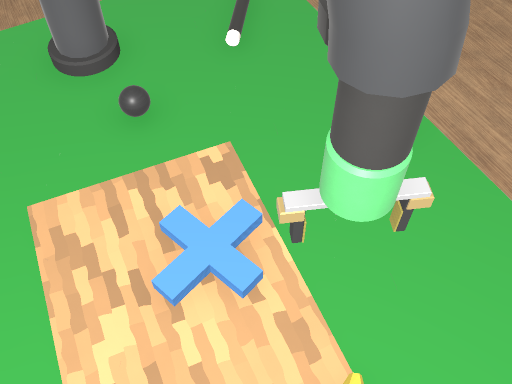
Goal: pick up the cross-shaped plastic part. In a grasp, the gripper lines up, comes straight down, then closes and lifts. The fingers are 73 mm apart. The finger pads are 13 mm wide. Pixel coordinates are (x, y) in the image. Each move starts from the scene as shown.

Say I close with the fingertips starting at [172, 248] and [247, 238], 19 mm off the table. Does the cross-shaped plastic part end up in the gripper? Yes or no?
No

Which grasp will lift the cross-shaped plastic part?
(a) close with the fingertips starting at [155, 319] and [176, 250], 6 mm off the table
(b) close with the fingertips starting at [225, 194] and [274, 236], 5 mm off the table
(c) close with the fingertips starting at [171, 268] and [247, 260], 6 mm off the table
(b)

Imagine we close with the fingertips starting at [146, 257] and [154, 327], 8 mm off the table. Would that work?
No.
